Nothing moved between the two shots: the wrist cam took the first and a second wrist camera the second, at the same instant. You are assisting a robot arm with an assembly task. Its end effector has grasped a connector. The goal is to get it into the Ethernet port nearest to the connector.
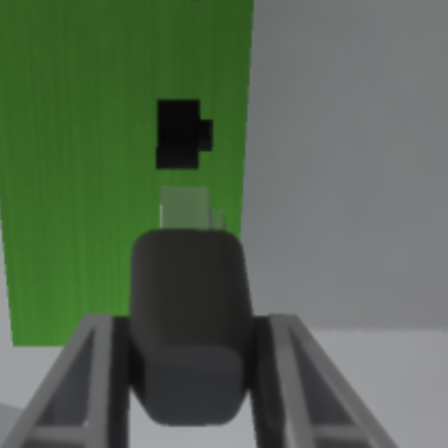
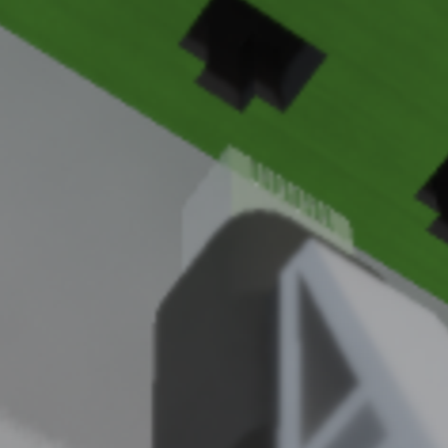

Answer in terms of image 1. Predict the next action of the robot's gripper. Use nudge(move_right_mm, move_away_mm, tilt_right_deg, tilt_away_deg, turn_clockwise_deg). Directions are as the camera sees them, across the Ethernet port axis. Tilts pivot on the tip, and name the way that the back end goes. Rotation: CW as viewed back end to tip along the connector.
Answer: nudge(0.0, 0.1, 0, 0, 0)
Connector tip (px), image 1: (183, 223)
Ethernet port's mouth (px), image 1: (178, 135)
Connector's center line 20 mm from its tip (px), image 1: (187, 298)
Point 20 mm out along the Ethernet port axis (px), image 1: (181, 188)
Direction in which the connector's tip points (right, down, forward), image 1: [-0.03, -0.60, 0.80]
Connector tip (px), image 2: (265, 212)
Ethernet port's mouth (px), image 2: (253, 50)
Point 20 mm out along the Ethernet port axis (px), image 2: (260, 146)
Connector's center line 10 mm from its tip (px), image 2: (270, 276)
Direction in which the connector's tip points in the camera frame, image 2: [-0.03, -0.60, 0.80]
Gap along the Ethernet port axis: 32 mm
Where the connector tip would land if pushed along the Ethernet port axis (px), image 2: (254, 51)
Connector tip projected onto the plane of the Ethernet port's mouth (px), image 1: (178, 134)
